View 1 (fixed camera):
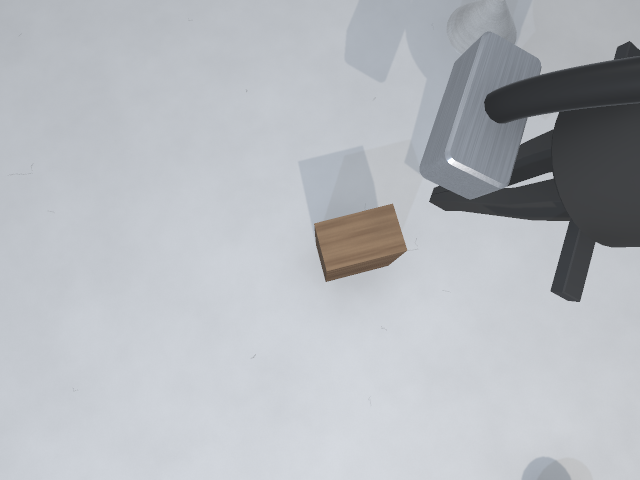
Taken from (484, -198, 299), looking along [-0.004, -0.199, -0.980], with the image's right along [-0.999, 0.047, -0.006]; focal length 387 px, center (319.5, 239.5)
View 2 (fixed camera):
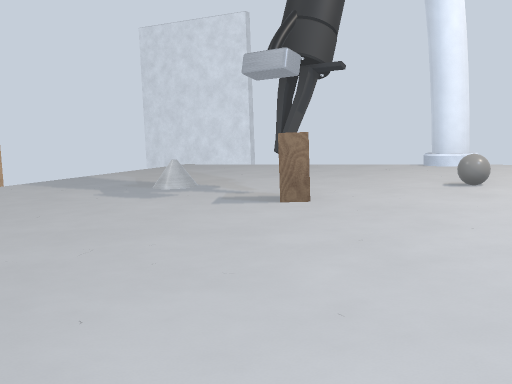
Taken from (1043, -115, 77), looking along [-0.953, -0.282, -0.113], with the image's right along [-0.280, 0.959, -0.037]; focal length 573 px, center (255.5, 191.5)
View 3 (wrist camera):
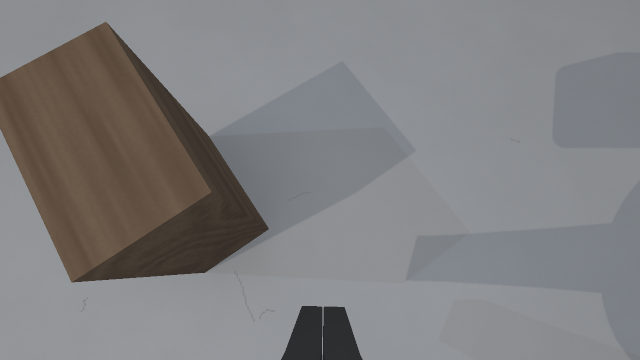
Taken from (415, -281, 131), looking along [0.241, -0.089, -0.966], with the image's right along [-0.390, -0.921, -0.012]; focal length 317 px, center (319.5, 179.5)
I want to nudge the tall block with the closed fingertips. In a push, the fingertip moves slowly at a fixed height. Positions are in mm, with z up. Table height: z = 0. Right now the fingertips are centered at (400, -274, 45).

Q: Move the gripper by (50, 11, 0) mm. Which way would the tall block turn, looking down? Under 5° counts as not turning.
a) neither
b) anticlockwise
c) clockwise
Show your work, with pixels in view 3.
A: The push goes from (322, 334) to (217, 174).
In view 3, it goes mostly up.
The center of mass is at (168, 179). Projected to the push's height, it's at (151, 170).
The push's line passes right of the center of mass.
Pushing up, right of the center of mass, turns it counterclockwise.
Answer: b

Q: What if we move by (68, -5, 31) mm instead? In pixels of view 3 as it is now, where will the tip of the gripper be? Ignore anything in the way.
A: (215, 27)

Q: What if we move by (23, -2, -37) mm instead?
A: (304, 250)

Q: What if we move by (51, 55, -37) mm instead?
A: (141, 241)

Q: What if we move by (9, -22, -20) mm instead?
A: (375, 263)
